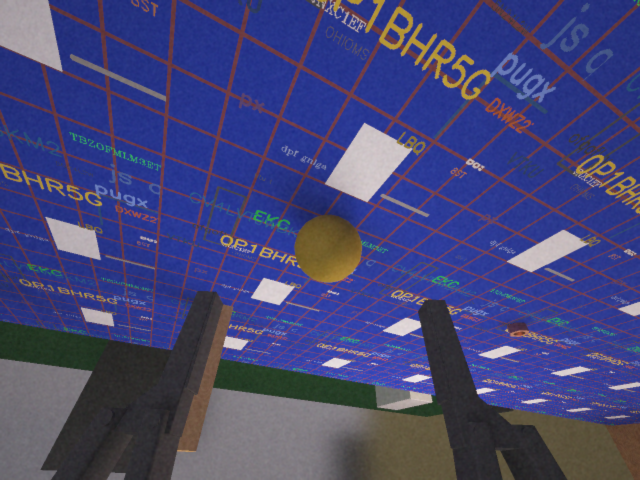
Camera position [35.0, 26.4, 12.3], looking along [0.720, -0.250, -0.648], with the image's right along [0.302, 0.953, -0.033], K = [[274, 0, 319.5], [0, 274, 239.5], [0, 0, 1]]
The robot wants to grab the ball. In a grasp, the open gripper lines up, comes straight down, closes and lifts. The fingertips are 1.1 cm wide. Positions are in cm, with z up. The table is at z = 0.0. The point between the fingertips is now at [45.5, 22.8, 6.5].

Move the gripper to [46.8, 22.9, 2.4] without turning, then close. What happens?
It's held firmly, and lifts cleanly.

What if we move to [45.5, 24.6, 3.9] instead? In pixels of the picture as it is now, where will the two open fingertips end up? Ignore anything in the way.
[265, 247] and [448, 253]

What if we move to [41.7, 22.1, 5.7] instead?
[149, 233] and [390, 241]

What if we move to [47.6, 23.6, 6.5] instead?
[257, 315] and [439, 322]

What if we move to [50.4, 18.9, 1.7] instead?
[228, 277] and [352, 282]

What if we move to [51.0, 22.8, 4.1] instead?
[277, 304] and [416, 309]
